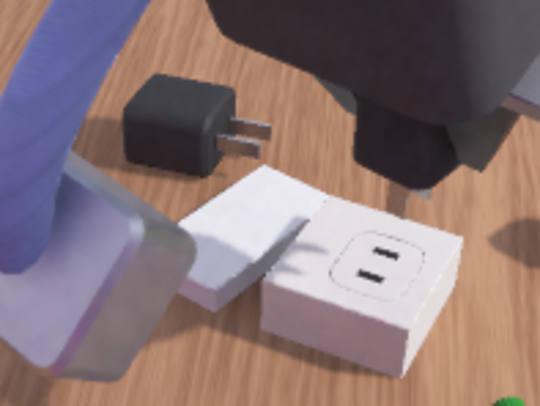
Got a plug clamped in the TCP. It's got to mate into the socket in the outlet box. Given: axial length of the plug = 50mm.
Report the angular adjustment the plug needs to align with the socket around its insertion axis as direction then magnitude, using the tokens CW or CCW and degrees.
CCW 13

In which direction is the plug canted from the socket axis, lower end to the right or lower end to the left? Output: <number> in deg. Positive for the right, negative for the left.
0

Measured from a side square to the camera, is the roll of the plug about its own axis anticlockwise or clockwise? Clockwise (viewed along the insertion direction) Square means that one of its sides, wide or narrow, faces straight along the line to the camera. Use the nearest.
clockwise

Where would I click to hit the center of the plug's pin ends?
(408, 205)

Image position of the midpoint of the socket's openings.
(378, 264)

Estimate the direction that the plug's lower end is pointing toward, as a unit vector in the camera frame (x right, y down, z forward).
[-0.06, 0.70, 0.71]

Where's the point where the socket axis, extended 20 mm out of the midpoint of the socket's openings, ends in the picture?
(384, 211)

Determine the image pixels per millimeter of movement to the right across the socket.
3.3

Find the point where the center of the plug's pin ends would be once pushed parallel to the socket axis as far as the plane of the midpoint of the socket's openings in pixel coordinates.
(399, 270)

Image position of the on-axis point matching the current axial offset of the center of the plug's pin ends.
(386, 199)

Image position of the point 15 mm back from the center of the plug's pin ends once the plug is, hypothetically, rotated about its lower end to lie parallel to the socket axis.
(414, 162)
